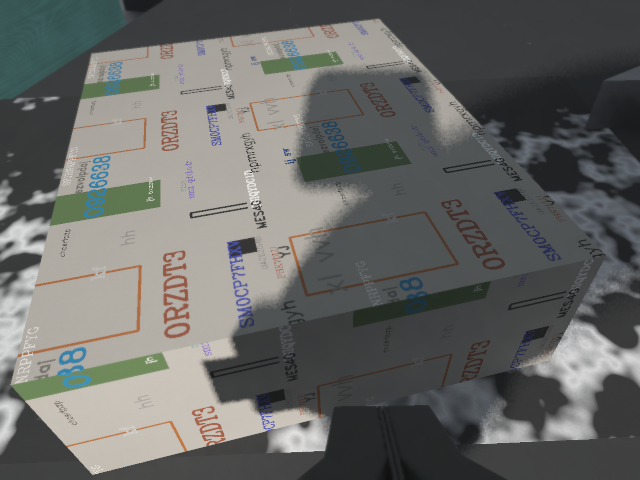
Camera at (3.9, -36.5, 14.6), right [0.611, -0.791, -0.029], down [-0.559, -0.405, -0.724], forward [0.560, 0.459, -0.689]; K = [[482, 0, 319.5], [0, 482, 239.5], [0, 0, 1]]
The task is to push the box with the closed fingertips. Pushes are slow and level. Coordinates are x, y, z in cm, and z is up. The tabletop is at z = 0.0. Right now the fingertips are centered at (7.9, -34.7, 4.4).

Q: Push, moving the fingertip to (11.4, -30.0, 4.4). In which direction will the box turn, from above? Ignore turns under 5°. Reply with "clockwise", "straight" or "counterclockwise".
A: straight
